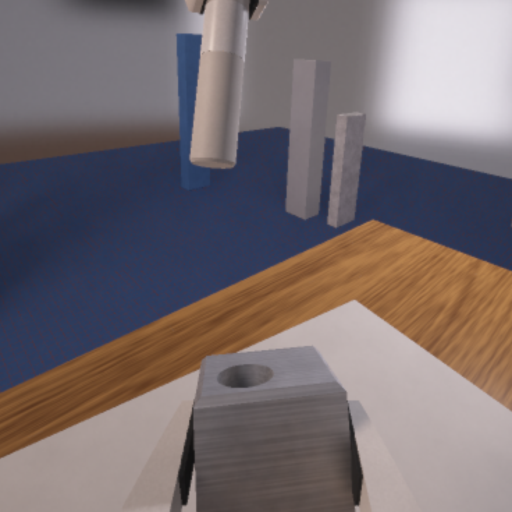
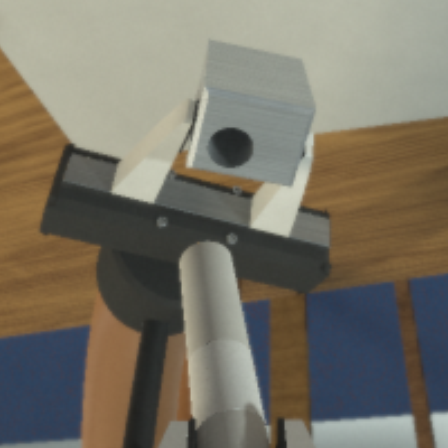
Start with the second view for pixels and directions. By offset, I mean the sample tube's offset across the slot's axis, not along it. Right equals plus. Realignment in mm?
7 mm
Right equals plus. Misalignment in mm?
-7 mm
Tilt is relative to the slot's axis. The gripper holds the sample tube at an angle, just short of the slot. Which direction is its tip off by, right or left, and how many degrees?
Left, 8 degrees
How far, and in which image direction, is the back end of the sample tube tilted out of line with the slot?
8° to the right
